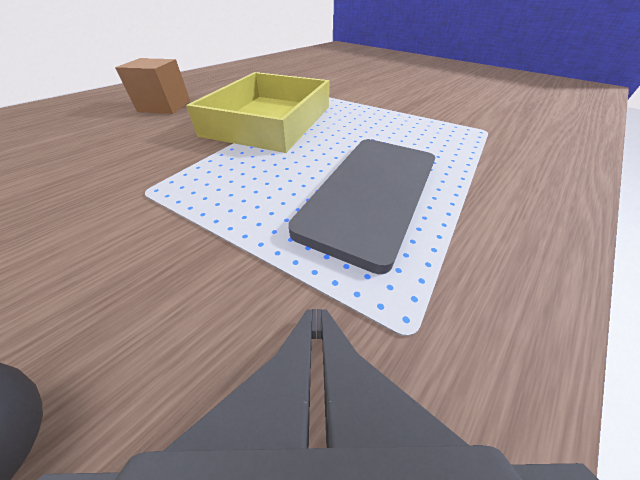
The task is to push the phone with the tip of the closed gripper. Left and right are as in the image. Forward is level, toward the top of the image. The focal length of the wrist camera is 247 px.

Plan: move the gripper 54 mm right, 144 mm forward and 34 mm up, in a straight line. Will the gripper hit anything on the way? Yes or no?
No
